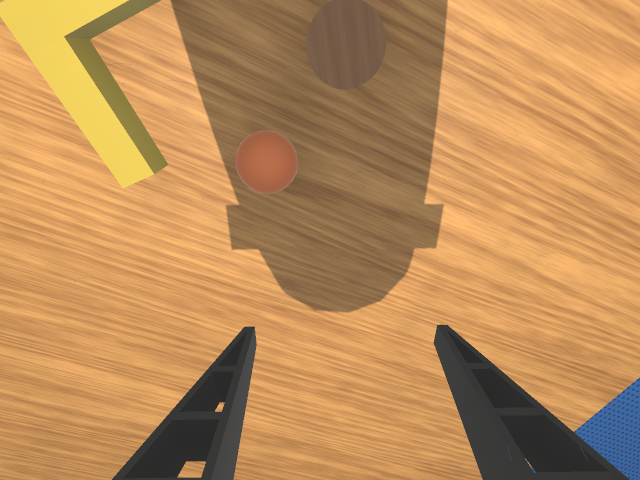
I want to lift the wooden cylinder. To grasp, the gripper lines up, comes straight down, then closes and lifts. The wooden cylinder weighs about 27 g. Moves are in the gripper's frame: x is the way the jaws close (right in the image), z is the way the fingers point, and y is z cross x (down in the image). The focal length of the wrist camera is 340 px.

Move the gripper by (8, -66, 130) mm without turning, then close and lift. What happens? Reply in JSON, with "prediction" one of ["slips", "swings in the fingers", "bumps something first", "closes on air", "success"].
{"prediction": "slips"}

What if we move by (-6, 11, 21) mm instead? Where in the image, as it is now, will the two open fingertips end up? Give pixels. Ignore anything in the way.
(250, 319) and (400, 318)

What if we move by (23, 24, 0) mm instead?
(323, 384) and (486, 382)

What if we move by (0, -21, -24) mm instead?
(233, 339) and (479, 336)

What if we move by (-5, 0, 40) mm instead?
(257, 271) and (394, 270)

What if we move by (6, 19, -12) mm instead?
(271, 406) and (454, 403)

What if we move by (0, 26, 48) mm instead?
(274, 308) and (396, 307)

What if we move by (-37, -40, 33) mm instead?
(159, 192) and (323, 191)
